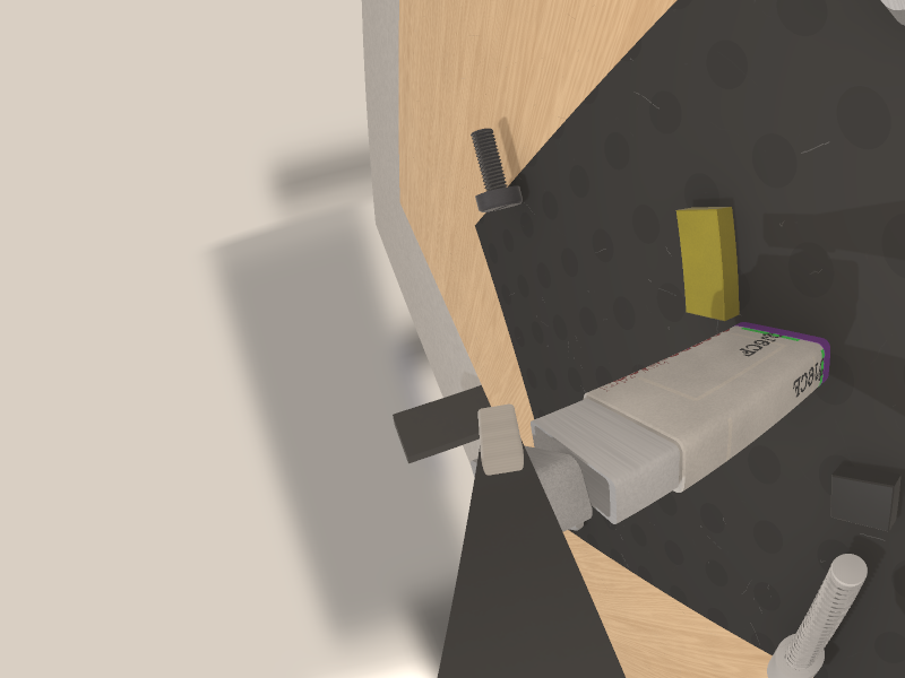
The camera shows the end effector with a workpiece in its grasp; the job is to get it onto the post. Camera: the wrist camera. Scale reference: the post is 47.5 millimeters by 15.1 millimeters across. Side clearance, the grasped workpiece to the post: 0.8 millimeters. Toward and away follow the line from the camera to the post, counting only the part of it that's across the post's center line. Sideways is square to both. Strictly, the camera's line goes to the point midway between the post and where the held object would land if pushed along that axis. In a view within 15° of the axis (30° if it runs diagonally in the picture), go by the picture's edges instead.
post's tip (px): (568, 467)
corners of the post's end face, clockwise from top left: (529, 419), (615, 483), (616, 527), (535, 456)
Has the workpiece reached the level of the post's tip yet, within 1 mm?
yes
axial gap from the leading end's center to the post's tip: 0.4 mm
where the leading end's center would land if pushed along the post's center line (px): (549, 476)
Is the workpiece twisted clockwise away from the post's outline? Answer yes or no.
No
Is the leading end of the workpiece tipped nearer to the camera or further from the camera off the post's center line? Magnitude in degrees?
further, 1°
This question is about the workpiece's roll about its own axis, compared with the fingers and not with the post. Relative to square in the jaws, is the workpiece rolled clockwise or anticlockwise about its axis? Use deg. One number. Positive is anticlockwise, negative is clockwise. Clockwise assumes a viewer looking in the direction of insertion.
28
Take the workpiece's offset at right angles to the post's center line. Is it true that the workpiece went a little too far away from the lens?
Yes
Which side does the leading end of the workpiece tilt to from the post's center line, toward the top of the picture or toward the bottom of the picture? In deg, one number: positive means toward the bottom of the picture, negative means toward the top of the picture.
0
